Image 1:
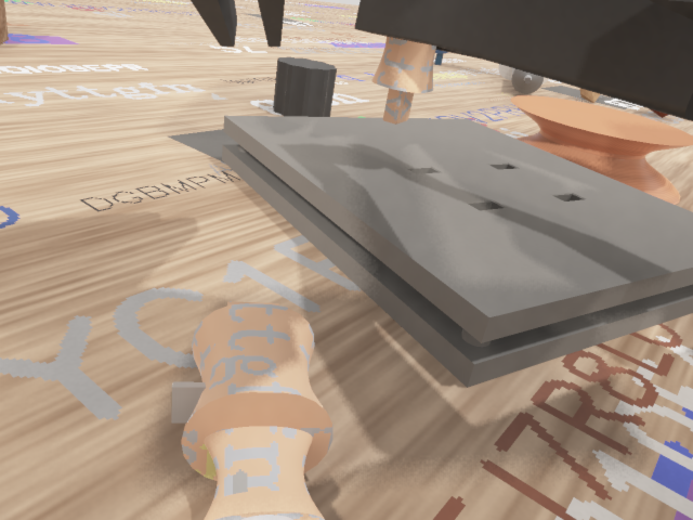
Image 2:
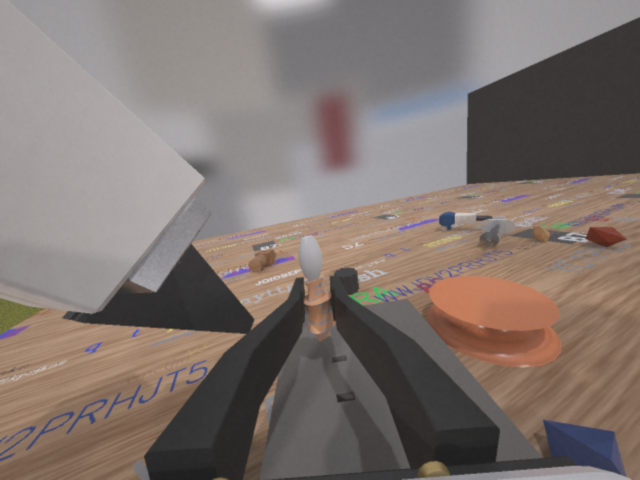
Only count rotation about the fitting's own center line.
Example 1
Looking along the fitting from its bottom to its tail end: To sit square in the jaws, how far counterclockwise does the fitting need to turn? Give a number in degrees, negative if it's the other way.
+30
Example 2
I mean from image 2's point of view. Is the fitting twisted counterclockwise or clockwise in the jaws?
counterclockwise
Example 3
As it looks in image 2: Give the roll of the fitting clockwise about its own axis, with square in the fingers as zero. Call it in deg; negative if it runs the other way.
-30
